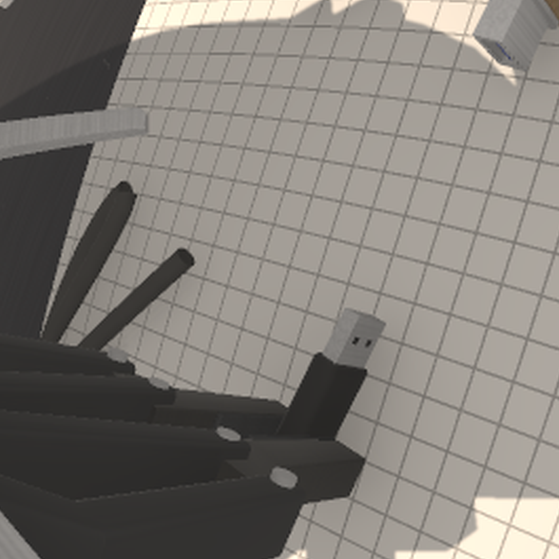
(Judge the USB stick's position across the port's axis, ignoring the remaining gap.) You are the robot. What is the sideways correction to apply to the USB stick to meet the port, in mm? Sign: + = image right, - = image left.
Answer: +2.1 mm
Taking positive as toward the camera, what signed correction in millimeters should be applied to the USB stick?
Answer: +4.1 mm
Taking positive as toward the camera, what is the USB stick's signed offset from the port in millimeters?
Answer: -4.1 mm
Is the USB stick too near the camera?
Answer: No
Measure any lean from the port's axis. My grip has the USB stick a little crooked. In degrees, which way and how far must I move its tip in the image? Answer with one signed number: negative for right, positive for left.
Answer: 3°
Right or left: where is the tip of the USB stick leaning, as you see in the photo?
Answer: right
